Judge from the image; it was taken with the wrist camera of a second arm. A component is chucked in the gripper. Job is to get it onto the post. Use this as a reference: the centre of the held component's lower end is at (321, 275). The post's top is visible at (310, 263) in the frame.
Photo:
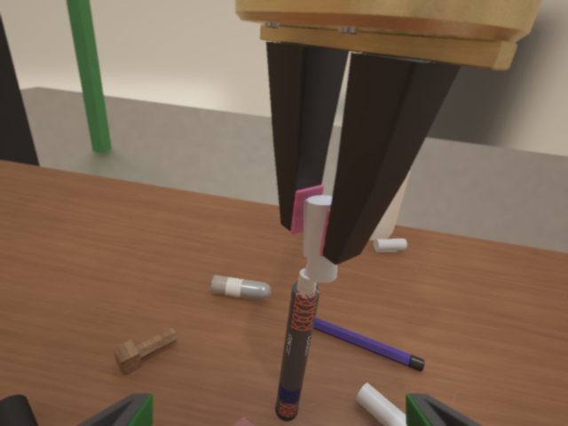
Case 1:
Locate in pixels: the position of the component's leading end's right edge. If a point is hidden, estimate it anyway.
(336, 276)
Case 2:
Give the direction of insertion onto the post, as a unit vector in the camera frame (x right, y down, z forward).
[-0.09, 0.88, 0.46]
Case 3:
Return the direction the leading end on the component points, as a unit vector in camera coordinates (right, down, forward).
[0.02, 0.94, 0.33]
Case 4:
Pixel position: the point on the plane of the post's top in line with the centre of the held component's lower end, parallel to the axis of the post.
(320, 282)
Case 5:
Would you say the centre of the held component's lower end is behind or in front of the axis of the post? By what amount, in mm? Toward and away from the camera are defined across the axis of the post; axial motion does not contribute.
in front, 12.5 mm
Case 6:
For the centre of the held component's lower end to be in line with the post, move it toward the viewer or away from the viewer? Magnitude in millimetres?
away, 12.5 mm
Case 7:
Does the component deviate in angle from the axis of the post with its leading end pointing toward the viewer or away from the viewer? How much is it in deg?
toward, 7°
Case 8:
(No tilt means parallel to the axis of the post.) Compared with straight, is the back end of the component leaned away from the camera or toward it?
Away from the camera
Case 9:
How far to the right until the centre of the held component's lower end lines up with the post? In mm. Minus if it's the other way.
-6.2
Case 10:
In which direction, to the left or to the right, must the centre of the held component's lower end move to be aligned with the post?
left
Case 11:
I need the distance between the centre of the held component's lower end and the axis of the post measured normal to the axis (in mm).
14.0 mm
